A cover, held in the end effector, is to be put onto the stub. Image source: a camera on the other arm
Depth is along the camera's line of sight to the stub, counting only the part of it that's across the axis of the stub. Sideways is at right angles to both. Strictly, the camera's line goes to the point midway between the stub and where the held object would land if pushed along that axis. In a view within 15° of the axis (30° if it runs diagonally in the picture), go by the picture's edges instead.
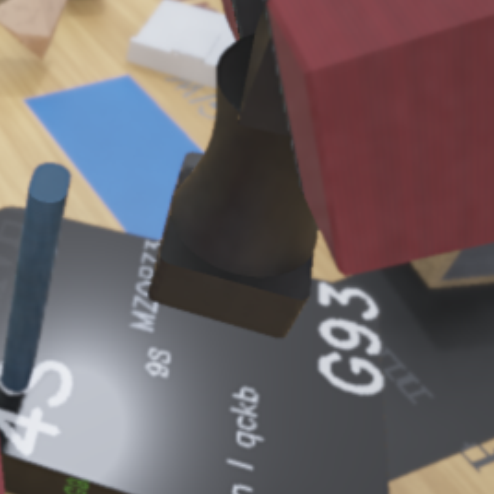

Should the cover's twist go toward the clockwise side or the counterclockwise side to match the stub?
counterclockwise
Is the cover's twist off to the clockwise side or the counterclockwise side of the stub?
clockwise
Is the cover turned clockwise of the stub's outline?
Yes.
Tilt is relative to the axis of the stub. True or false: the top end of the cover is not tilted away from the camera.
True
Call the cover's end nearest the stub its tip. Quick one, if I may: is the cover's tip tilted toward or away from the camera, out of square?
Away
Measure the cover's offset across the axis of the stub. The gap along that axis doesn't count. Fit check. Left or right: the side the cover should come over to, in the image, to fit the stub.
Left
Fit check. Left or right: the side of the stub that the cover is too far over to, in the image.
Right
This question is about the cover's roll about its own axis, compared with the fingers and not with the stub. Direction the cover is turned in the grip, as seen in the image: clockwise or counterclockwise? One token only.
clockwise
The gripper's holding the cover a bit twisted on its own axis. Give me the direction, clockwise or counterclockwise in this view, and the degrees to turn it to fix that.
Counterclockwise, 19.7°
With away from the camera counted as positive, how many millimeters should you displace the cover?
8.4 mm
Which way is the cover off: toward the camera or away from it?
Toward the camera, 8.4 mm.
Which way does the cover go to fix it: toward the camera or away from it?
Away from the camera, 8.4 mm.
